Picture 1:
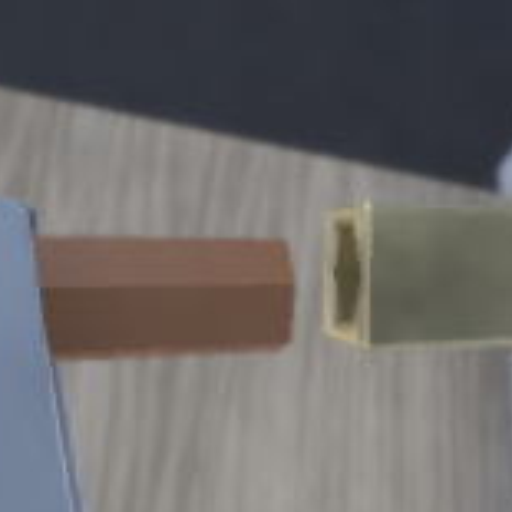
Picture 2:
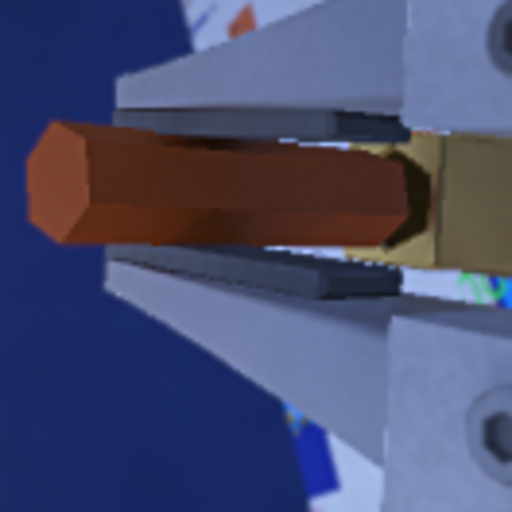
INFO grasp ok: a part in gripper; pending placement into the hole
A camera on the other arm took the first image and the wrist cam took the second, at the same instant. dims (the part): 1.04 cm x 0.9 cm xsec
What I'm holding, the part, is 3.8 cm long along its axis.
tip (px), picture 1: [282, 296]
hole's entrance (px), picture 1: [342, 274]
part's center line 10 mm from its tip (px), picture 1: [156, 298]
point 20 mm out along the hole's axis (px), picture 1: [89, 276]
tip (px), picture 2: [370, 198]
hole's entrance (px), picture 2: [389, 198]
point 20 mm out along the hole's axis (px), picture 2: [252, 192]
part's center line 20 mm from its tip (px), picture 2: [223, 190]
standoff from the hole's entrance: 5.2 mm
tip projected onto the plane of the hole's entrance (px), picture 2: [403, 200]
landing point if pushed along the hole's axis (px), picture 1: [342, 294]

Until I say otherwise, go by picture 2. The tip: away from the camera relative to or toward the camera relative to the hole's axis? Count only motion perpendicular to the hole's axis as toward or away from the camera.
toward

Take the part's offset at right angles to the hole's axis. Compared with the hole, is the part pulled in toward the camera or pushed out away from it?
Pulled in

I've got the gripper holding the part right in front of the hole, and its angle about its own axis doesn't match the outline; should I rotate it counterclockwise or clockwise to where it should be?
Rotate it 14° clockwise.

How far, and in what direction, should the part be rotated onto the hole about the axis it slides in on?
14 degrees clockwise
